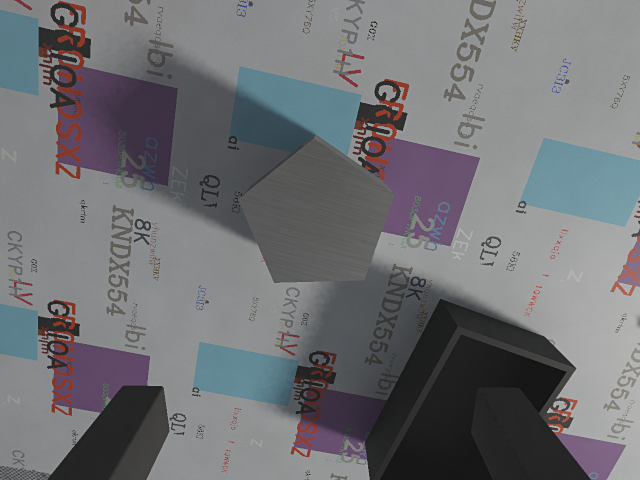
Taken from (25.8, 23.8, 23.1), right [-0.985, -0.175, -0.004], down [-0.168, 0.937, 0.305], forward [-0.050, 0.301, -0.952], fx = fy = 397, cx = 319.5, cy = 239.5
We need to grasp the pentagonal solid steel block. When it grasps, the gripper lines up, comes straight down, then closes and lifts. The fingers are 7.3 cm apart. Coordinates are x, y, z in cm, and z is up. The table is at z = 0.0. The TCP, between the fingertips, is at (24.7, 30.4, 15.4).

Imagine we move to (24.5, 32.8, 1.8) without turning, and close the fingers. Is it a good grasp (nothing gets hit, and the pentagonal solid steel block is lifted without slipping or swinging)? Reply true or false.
false

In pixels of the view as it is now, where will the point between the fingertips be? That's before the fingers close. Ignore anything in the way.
(316, 276)
